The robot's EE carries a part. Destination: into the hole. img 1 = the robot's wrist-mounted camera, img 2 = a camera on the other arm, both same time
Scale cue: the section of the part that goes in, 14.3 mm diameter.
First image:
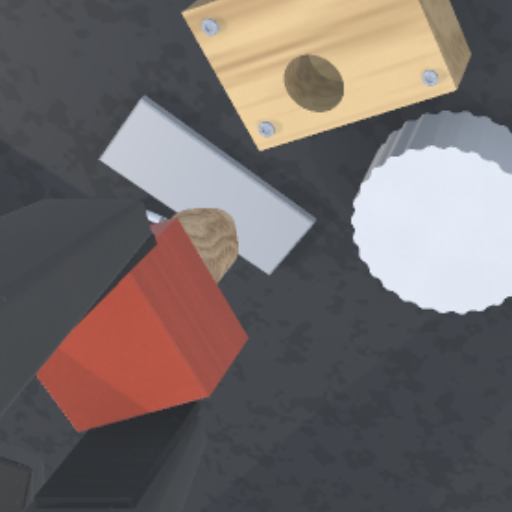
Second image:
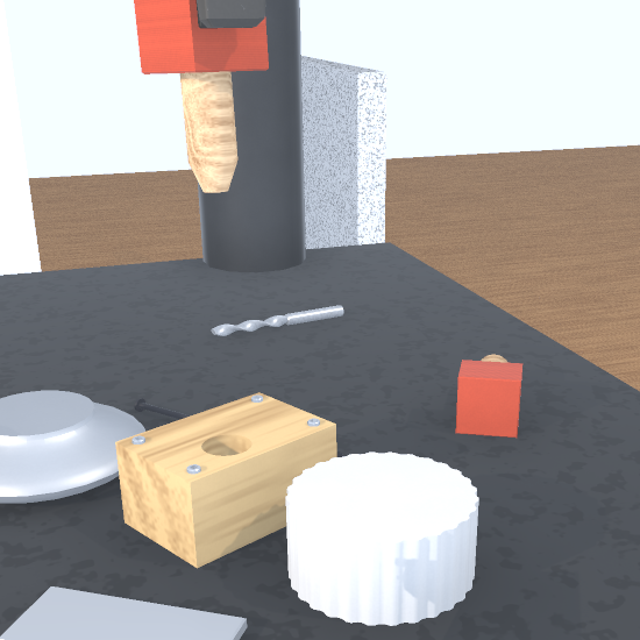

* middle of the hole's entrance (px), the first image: [314, 83]
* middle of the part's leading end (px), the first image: [217, 224]
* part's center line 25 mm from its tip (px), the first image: [169, 277]
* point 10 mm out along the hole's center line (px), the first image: [304, 97]
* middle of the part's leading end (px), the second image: [215, 191]
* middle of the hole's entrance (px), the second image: [226, 444]
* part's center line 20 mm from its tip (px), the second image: [209, 119]
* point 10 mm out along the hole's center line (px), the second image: [225, 417]
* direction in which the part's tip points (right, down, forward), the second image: [0.03, 0.93, 0.36]
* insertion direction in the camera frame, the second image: [0.00, 0.91, 0.42]
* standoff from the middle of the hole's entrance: 82.1 mm
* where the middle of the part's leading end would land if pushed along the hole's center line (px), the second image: [231, 444]
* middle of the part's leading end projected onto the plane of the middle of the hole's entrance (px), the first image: [319, 85]
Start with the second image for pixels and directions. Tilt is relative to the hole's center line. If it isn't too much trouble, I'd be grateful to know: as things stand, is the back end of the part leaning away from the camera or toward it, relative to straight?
Away
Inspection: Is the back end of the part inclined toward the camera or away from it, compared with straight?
The back end is inclined 4.0° away from the camera.
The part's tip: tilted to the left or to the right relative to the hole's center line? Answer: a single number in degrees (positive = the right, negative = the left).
1.5
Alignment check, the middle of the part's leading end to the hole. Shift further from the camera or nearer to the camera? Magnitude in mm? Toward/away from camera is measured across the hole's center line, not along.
0.0 mm
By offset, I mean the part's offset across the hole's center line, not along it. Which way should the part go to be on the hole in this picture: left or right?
left
